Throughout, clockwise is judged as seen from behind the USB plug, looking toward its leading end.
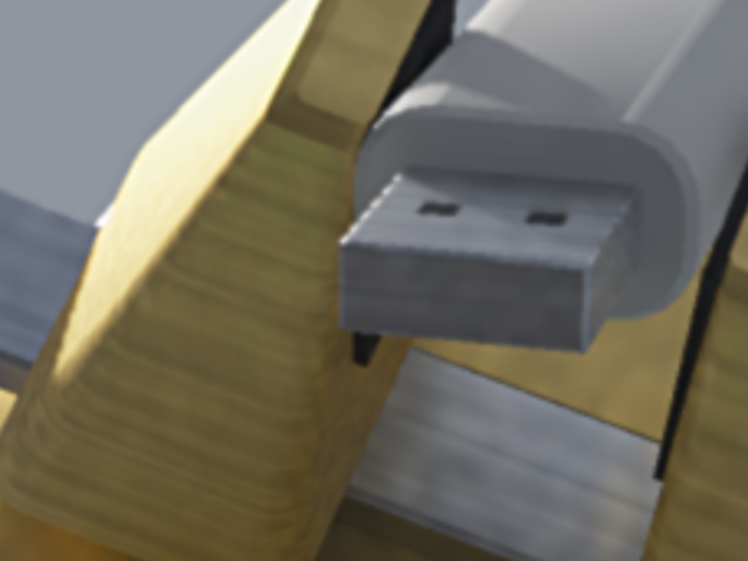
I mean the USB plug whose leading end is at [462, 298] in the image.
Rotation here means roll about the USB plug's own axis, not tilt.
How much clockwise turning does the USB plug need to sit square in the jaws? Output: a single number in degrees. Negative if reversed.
-17

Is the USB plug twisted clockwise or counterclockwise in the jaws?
Clockwise
